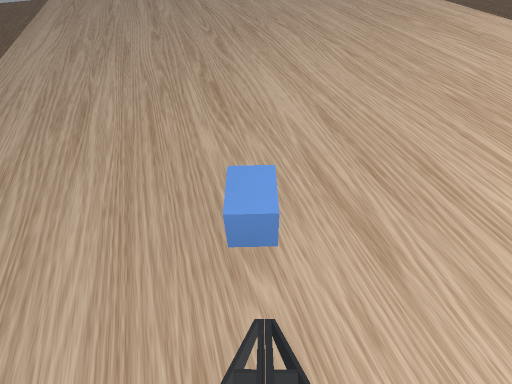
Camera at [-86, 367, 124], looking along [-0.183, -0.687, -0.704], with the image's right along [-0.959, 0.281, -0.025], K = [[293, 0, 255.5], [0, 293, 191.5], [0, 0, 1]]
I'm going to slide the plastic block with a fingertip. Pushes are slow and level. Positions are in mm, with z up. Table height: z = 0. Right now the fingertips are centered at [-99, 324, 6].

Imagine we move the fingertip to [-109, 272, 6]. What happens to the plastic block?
It slides along with almost no turn.

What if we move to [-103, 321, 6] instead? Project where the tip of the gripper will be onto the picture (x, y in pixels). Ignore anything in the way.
[271, 315]

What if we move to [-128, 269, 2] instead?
[285, 214]
